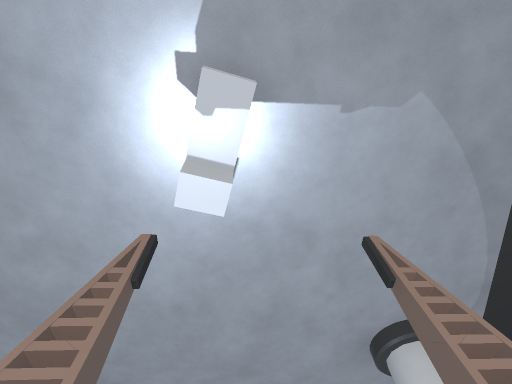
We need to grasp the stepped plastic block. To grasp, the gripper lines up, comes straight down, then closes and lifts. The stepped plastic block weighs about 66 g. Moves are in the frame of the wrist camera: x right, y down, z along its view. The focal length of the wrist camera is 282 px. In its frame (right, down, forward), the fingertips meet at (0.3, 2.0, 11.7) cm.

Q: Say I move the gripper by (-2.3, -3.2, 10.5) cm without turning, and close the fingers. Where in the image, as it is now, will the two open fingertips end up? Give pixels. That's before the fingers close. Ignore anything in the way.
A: (174, 174) and (282, 177)

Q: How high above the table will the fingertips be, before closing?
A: 1.7 cm

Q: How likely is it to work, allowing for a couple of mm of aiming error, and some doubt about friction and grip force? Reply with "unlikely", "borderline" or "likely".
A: likely

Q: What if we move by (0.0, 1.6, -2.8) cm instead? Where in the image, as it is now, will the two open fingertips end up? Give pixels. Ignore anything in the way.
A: (125, 307) and (394, 304)

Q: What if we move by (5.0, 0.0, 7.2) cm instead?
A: (271, 220) and (395, 221)

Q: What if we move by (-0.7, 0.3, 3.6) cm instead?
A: (168, 233) and (324, 235)
